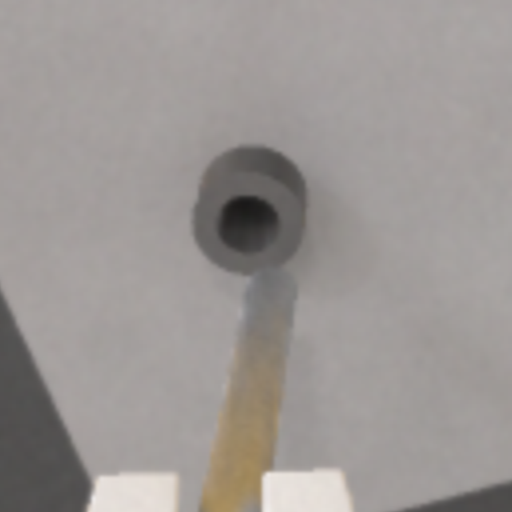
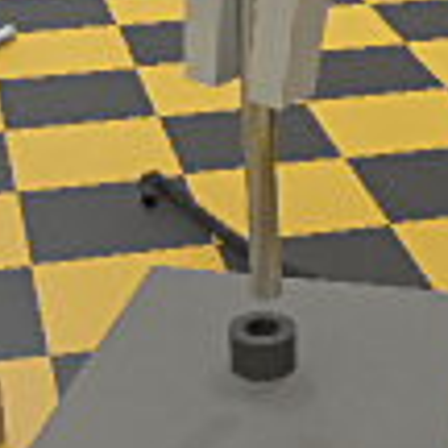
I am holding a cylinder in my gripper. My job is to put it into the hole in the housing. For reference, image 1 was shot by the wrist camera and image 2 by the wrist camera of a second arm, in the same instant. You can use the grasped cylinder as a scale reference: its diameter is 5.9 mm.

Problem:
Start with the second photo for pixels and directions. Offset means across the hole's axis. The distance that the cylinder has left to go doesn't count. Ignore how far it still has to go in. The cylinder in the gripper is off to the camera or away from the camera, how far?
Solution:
To the camera, 4.7 mm.
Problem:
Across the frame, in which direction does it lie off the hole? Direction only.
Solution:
right
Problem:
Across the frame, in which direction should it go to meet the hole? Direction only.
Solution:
left
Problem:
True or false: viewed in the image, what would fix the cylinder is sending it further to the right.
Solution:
False
